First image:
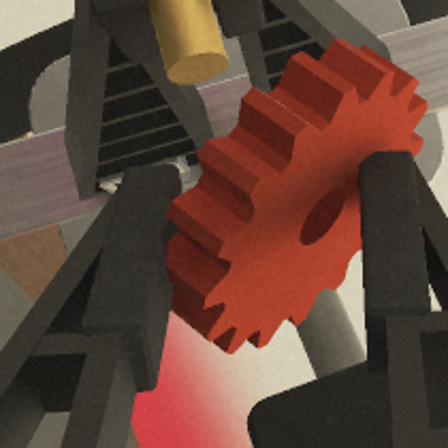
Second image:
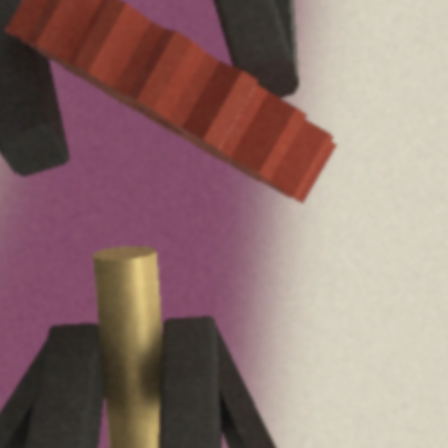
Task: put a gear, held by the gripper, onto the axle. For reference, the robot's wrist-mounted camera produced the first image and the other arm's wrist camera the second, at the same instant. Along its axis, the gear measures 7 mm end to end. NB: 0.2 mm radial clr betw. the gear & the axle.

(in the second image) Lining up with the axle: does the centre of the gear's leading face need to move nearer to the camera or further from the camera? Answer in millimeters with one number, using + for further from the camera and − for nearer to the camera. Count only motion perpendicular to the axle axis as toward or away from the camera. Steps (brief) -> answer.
The second image: leading end at (156,118), axle at (124,252)
The first image: leading end at (274,181), axle at (197,68)
Let g be the gap along the axis, d the offset away from the second image's camera, and s the offset to the right in the second image
s ≈ 4.5 mm
In the second image it looks 14.0 mm out along the axis: 0.98 g + 0.21 d = 14.0
In the first image it looks 14.2 mm out along the axis: 0.89 g - 0.45 d - 0.05 s = 14.2
Solving: g = 14.9 mm, d = -2.7 mm
So: 2.7

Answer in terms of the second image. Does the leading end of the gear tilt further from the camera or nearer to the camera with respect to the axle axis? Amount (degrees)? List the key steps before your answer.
If it were straight, the gear would be seen about 84° from end-on
It's seen about 92° from end-on
Its tail end leans 92 - 84 = 8° further from the camera, so its leading end points nearer to the camera
So: nearer, 8 deg
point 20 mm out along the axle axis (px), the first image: (243,229)
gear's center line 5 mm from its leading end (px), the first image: (308,205)
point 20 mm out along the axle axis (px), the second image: (109,70)
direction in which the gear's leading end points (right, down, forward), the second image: [-0.50, 0.86, 0.06]
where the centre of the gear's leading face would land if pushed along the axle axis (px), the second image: (165,254)
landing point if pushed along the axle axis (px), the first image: (240,65)
